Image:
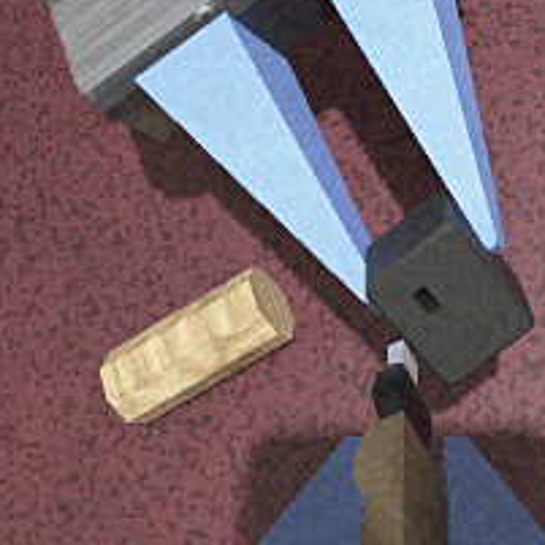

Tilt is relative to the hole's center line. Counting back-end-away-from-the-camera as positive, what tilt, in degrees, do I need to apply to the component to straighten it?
-2 degrees

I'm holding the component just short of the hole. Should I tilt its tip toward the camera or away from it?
Away from the camera.

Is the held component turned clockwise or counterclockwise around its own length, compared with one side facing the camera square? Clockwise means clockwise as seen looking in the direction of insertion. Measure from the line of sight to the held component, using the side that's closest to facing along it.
Counterclockwise

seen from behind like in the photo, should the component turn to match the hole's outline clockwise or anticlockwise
anticlockwise

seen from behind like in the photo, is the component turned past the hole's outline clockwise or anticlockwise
clockwise

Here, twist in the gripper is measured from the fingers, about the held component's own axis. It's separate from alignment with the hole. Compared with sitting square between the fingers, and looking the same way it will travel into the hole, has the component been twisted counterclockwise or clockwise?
counterclockwise

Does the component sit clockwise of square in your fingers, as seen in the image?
No

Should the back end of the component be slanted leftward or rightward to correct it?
It should be slanted rightward.

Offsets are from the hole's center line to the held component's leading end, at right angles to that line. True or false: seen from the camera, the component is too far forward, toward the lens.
True

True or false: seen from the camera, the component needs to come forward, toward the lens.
False
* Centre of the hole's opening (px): [426, 301]
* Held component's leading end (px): [403, 349]
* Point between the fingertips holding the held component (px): [406, 453]
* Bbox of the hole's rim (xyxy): [411, 285, 442, 316]
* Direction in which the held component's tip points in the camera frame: [0.00, -0.24, 0.97]
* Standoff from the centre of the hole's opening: 21.9 mm
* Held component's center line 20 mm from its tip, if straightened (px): [408, 423]
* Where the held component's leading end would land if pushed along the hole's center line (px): [398, 291]
